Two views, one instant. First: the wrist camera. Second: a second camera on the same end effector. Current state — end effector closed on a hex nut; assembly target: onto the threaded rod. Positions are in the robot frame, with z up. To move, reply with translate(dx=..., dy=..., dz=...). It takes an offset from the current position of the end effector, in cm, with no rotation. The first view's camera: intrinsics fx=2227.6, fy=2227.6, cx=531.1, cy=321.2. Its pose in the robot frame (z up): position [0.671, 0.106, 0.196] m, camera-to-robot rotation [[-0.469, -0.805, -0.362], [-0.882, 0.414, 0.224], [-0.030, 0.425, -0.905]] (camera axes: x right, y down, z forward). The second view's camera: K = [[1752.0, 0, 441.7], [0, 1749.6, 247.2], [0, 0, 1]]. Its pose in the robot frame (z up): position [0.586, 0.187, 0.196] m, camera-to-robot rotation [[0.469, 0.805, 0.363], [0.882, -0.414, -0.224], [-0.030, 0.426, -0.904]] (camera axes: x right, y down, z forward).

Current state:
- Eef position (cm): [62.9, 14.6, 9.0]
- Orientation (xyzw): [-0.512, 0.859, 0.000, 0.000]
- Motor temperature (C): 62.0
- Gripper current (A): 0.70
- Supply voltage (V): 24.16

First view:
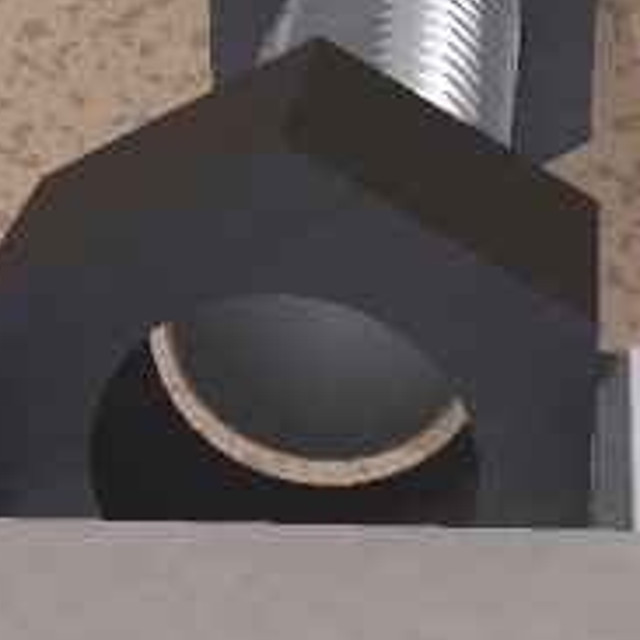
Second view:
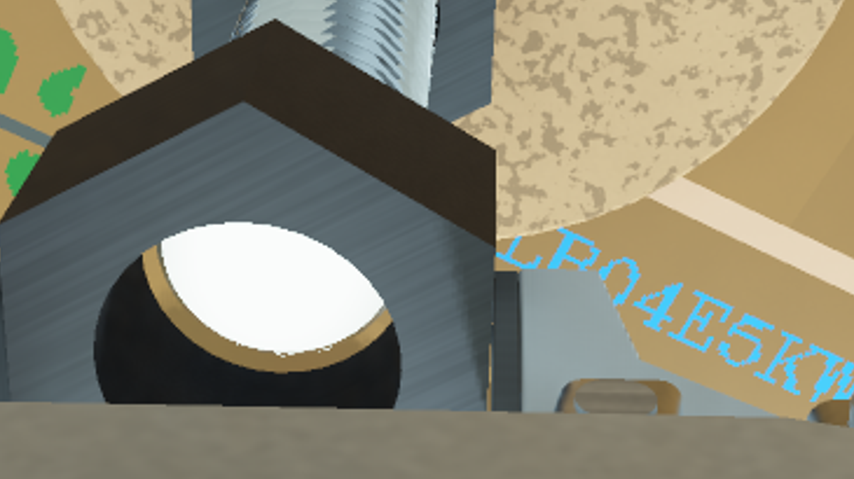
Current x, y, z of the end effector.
[62.9, 14.6, 9.0]
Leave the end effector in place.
translate(dx=0.0, dy=0.0, dz=0.0)
